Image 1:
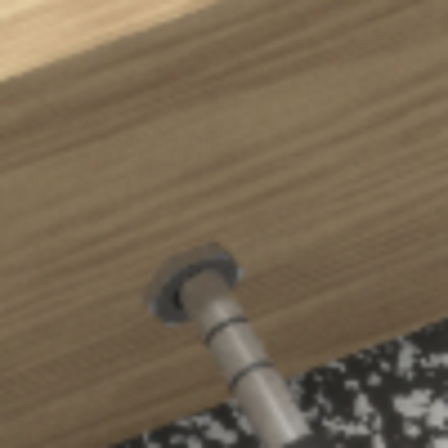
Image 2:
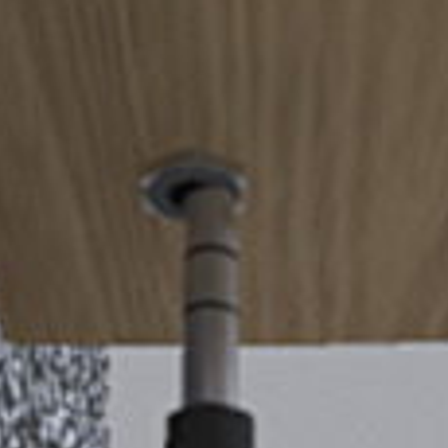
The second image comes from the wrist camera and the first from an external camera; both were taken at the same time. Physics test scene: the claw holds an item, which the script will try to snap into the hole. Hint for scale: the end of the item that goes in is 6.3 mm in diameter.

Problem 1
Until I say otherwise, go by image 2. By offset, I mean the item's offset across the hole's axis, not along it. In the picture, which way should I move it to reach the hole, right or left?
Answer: left
